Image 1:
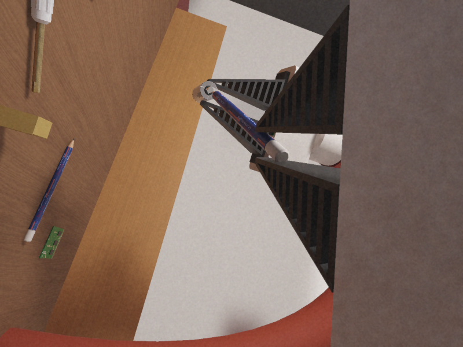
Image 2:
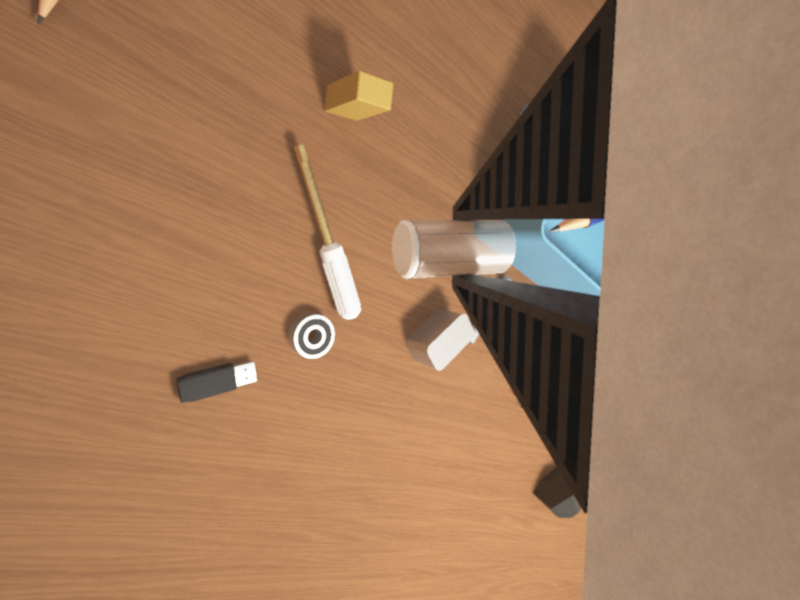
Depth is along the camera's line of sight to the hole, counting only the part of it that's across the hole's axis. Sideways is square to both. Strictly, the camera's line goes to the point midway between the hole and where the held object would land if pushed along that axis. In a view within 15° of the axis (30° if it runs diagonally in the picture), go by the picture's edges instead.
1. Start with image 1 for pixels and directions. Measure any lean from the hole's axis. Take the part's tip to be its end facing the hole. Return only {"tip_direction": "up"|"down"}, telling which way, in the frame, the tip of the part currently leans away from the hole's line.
{"tip_direction": "up"}
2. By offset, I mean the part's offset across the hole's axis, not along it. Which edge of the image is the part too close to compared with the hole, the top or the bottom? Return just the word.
bottom
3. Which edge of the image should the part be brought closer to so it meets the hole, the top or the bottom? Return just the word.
top
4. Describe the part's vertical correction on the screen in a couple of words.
Move it up
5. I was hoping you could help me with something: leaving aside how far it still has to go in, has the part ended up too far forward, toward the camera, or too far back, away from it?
forward
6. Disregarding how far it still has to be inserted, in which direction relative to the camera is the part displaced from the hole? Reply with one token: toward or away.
toward
